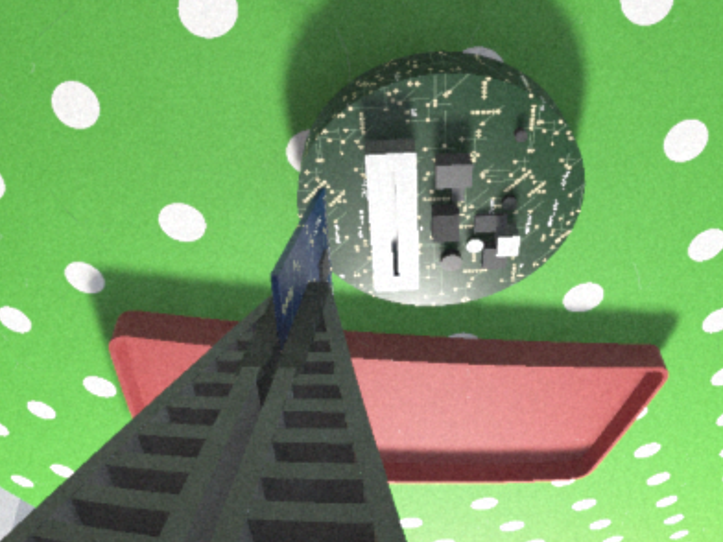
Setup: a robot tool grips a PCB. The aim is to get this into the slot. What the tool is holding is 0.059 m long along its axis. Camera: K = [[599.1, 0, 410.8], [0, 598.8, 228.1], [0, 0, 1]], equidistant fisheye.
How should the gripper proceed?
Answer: Tilt the PCB's rear end 4 deg right and 21 deg away from the camera, pivoting on its tip. Shift the PCB 19 mm right and 1 mm towards the camera. Then slide it straight in.

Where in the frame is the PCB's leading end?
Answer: (327, 255)

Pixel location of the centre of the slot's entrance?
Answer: (394, 228)

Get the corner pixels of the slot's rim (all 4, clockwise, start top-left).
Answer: (387, 171), (395, 171), (400, 277), (392, 277)

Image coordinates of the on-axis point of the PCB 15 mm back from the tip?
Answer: (319, 277)

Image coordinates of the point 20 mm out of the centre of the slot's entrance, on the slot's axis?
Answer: (397, 278)

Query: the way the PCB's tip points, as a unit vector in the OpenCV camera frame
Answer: [0.00, -0.32, 0.95]

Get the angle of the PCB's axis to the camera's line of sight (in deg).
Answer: 23 deg

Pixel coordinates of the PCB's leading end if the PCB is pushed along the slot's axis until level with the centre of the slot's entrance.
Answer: (328, 231)

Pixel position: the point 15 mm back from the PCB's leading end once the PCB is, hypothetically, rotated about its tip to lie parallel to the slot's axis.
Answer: (325, 295)
